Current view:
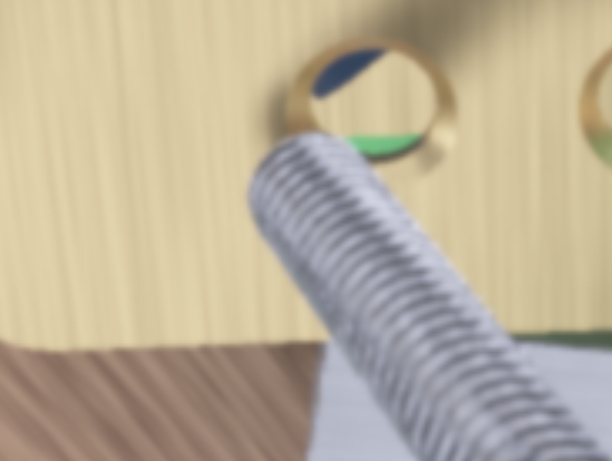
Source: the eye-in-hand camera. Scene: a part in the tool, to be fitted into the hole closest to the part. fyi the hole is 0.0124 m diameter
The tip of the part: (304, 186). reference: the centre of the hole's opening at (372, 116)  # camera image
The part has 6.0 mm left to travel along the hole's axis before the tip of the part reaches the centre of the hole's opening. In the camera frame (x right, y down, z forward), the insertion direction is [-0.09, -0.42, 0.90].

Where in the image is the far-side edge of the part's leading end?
(300, 241)
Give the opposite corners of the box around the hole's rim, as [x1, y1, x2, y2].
[307, 57, 437, 173]
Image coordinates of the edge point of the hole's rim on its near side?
(379, 57)
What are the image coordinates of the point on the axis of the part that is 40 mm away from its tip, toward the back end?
(465, 399)
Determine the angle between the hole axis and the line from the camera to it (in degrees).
24.8 degrees
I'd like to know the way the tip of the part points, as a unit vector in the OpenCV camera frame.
[-0.45, -0.39, 0.80]
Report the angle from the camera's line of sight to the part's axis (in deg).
31.6 degrees
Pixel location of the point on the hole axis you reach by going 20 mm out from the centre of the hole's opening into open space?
(365, 211)
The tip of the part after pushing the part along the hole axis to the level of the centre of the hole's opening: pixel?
(308, 158)
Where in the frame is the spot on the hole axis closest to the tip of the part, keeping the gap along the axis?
(370, 142)
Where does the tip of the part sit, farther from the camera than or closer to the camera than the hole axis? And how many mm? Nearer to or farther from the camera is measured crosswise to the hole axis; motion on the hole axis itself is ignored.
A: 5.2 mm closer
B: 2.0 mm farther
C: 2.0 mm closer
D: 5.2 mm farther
D
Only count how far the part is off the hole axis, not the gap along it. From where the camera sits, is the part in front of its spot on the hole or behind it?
behind
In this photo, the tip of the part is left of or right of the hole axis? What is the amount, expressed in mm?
Left, 5.7 mm
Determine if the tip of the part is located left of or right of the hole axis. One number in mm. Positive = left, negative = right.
5.7
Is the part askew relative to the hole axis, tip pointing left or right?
Left
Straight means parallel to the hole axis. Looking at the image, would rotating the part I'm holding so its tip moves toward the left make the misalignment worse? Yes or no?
Yes
